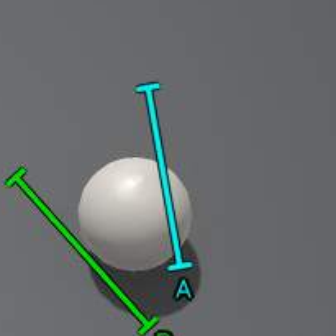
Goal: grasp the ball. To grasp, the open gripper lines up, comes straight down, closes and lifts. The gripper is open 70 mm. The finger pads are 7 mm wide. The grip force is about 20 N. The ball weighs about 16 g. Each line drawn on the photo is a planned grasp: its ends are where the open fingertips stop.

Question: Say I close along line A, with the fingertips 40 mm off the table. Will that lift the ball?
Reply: No.
